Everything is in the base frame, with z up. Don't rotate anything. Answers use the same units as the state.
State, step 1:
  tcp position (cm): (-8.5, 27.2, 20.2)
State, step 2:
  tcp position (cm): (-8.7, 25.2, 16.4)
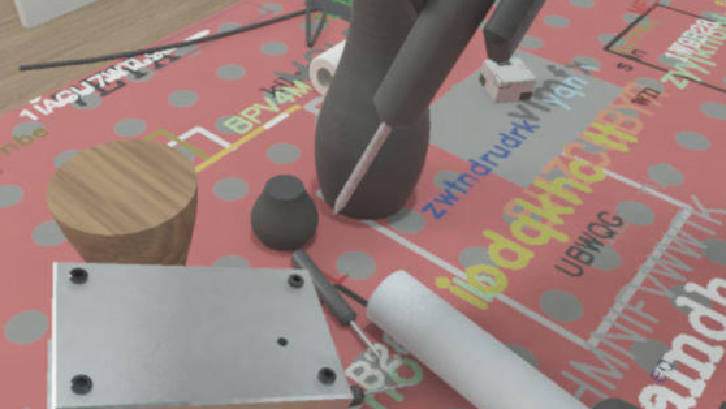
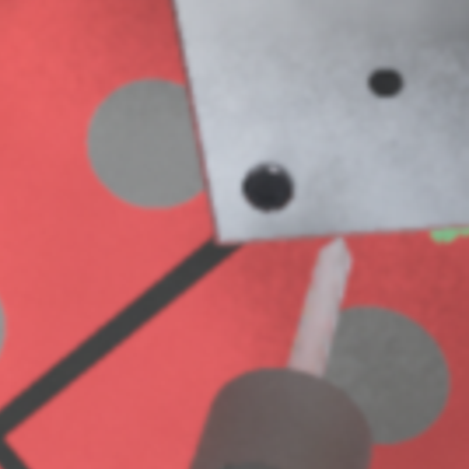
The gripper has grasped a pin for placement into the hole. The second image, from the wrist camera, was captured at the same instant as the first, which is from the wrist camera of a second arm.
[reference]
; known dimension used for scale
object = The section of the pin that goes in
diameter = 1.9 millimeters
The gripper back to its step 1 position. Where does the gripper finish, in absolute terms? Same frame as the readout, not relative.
(-8.5, 27.2, 20.2)
